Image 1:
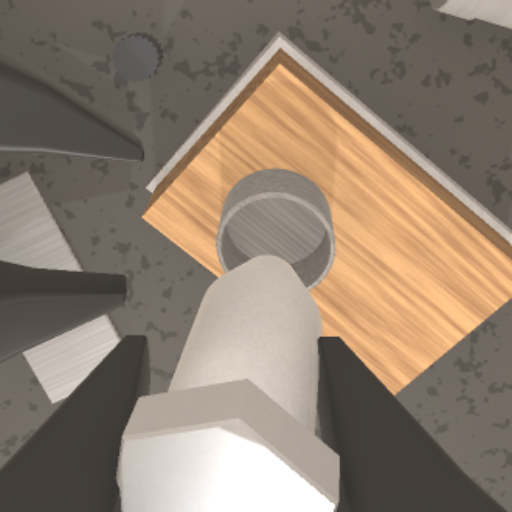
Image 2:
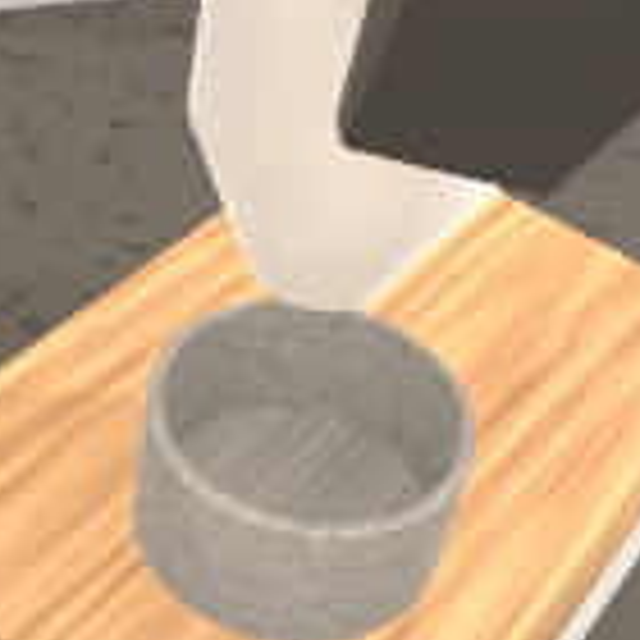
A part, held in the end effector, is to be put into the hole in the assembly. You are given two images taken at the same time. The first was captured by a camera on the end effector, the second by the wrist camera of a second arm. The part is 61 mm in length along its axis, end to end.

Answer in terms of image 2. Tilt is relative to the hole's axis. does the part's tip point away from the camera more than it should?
yes

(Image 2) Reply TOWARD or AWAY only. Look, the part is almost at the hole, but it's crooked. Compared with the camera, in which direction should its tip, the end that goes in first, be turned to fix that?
TOWARD

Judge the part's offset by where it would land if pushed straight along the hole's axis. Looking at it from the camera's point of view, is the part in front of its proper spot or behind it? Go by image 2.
front

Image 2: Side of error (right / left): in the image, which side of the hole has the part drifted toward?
Left

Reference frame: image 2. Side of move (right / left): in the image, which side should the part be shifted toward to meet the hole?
Right

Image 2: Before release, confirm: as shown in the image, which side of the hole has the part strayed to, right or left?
Left
